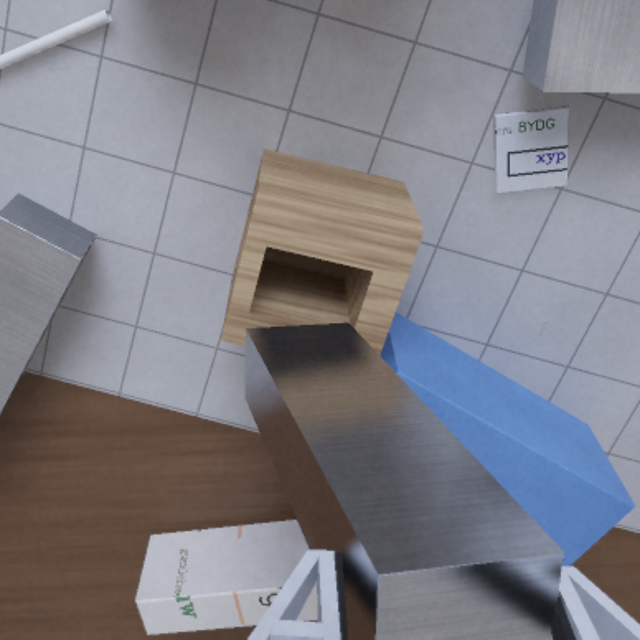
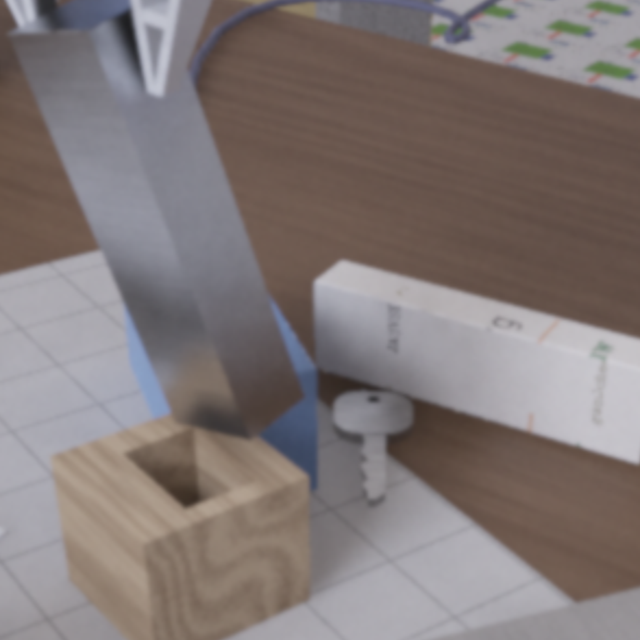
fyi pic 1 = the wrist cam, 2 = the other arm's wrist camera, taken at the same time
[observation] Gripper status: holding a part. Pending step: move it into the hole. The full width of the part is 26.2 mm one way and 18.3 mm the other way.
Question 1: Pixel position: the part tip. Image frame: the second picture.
(239, 410)
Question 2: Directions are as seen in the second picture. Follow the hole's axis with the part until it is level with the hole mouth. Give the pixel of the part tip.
(241, 446)
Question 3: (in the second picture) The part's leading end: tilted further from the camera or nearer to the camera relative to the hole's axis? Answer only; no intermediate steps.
Nearer
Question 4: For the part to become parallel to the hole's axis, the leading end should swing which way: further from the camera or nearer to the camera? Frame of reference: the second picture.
Further
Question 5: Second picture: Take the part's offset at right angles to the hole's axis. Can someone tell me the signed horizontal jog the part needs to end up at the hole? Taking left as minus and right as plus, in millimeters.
-12.1 mm
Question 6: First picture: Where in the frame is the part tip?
(296, 359)
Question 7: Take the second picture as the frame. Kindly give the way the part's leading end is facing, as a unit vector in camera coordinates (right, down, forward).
[0.25, 0.77, 0.59]
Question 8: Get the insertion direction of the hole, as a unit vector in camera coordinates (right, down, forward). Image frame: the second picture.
[-0.04, 0.77, 0.63]
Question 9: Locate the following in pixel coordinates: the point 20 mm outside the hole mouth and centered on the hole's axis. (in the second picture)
(183, 390)
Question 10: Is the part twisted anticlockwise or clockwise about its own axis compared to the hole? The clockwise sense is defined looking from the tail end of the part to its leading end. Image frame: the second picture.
Anticlockwise
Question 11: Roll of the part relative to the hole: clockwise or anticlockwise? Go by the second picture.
Anticlockwise
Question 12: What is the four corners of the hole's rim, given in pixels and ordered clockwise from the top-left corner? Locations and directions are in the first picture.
(266, 246), (373, 271), (351, 337), (248, 313)
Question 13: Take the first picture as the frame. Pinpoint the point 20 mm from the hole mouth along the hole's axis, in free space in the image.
(311, 332)
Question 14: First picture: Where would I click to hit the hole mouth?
(310, 292)
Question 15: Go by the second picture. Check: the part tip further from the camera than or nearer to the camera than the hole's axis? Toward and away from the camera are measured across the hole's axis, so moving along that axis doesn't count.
Further
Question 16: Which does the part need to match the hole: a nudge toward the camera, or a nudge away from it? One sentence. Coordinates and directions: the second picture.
It needs a nudge toward the camera.
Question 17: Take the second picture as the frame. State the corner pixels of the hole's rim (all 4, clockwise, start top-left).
(121, 453), (194, 426), (259, 479), (185, 509)
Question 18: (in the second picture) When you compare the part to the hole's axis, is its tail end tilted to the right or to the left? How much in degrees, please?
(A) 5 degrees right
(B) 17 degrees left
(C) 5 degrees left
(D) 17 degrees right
B
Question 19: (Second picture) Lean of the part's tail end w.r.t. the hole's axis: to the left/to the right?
Left
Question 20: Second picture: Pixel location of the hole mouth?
(189, 466)
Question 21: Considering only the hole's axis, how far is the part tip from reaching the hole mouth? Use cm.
0.98 cm
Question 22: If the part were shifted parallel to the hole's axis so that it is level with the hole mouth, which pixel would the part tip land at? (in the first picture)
(296, 339)
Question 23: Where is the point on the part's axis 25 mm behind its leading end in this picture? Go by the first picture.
(325, 404)
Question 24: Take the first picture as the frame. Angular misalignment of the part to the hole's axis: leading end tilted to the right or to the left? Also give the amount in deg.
Left, 15 degrees
